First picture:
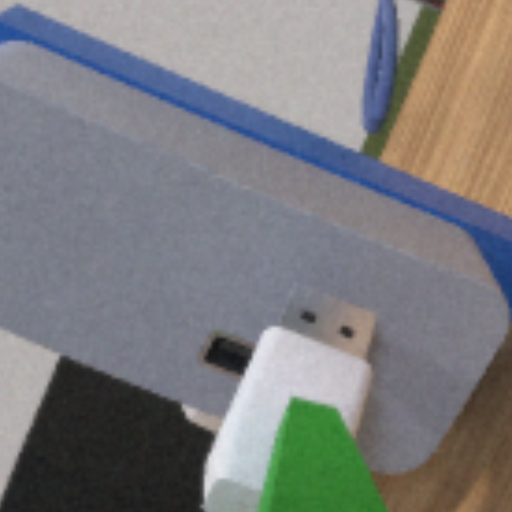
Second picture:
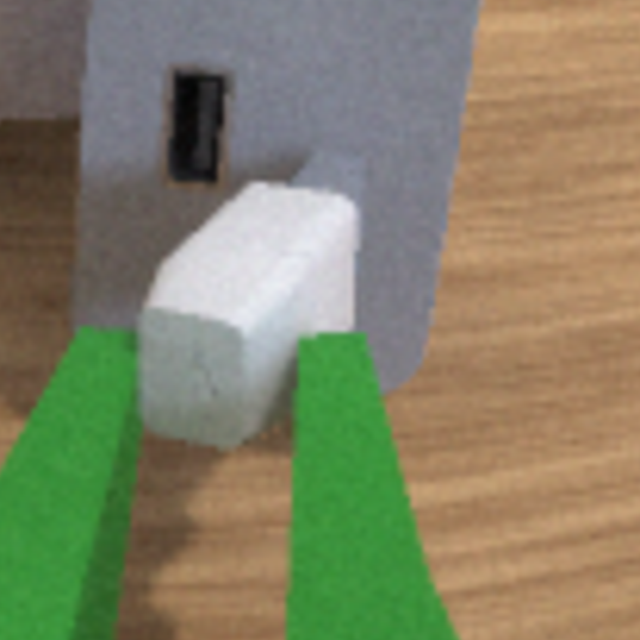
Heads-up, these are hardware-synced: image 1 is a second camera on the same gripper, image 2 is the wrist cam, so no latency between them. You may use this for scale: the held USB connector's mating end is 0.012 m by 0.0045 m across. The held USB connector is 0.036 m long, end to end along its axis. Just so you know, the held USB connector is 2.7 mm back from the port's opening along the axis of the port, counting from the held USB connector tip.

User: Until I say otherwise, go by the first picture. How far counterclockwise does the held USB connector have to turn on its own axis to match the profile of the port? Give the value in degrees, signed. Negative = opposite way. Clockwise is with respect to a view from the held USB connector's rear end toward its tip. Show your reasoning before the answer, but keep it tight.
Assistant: Across its tip, its midline runs from (290, 292) to (373, 324)
Matched to the port, that would run from (292, 288) to (371, 327)
So it's rolled about 6° counterclockwise
So: -6
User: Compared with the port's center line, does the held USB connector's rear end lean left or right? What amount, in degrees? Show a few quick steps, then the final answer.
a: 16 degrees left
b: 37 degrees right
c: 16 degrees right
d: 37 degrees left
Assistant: Tip at (331, 308)
10 mm back along its center line: (314, 357)
If it were straight, that would be at (337, 344)
The difference has a component of 22.6 px left
At about 8.0 px/mm, that's 22.6 / 8.0 = 2.8 mm
Its rear end leans asin(2.8 / 10) = 16° that way, so its tip points right
So: a
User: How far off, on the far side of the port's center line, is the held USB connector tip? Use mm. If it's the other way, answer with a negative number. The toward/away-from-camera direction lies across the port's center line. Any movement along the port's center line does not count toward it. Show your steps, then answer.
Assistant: The first picture: tip at (331, 308), port at (249, 363)
The second picture: tip at (339, 211), port at (196, 128)
Let g be the gap along the axis, d the offset away from the first picture's camera, and s the offset to the right in the first picture
s ≈ 11.7 mm
In the first picture it looks -7.7 mm out along the axis: 0.51 g + 0.86 d - 0.08 s = -7.7
In the second picture it looks 14.2 mm across the axis (right is positive): -0.86 d + 0.51 s = 14.2
Solving: g = 2.9 mm, d = -9.6 mm
So: -9.6
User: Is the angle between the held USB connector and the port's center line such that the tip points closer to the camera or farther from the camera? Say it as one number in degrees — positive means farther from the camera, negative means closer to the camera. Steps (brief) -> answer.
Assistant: Tip at (331, 308)
10 mm back along its center line: (314, 357)
If it were straight, that would be at (337, 344)
The difference has a component of 14.5 px farther from the camera
At about 6.83 px/mm, that's 14.5 / 6.83 = 2.1 mm
Its rear end leans asin(2.1 / 10) = 12° that way, so its tip points closer to the camera
So: -12
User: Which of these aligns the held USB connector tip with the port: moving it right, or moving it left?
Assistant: Left
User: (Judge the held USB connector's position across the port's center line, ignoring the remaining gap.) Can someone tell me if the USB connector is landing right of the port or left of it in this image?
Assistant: It's landing right of it.
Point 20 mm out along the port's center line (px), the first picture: (246, 444)
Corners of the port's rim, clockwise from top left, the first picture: (215, 334), (295, 365), (281, 390), (202, 360)
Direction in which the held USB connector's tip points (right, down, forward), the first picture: [0.27, -0.42, 0.87]
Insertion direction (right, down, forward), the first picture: [0.00, -0.21, 0.98]
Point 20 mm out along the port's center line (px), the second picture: (176, 249)
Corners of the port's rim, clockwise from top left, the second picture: (174, 69), (226, 75), (216, 184), (166, 179)
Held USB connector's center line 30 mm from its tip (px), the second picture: (219, 348)
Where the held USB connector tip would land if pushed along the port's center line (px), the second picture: (339, 195)
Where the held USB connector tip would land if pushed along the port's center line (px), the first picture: (330, 299)
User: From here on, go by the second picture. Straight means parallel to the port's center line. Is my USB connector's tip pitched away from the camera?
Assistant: Yes.
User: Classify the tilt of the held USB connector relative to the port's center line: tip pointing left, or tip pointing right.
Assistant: Right
